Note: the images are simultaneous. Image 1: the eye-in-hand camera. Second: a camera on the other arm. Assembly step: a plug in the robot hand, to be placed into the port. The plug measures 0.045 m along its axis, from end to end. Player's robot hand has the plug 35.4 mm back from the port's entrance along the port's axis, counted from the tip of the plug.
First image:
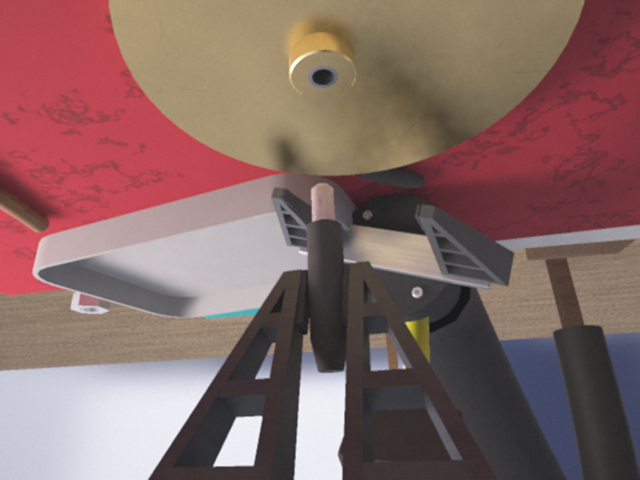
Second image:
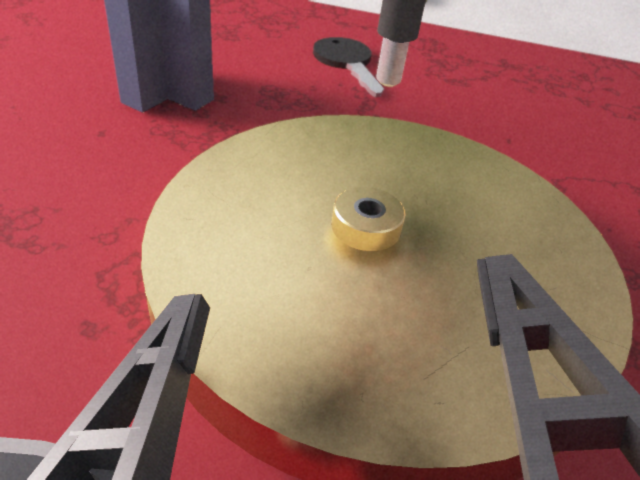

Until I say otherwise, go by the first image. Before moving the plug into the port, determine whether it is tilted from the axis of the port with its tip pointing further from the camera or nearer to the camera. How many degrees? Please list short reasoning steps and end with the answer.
If it were straight, the plug would be seen about 60° from end-on
It's seen about 60° from end-on
Its back end leans 60 - 60 = 0°
So: 0°
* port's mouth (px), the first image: (323, 77)
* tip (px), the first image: (322, 187)
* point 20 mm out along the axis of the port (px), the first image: (325, 135)
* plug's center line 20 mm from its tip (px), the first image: (325, 261)
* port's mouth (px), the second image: (369, 207)
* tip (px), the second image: (388, 82)
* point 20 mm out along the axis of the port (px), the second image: (383, 143)
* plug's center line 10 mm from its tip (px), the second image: (396, 37)
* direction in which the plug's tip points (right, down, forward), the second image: [-0.10, 0.73, 0.68]
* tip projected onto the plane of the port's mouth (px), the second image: (364, 206)
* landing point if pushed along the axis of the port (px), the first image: (317, 77)
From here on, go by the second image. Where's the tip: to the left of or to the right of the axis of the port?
left
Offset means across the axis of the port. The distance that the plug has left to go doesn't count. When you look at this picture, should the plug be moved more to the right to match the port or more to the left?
right
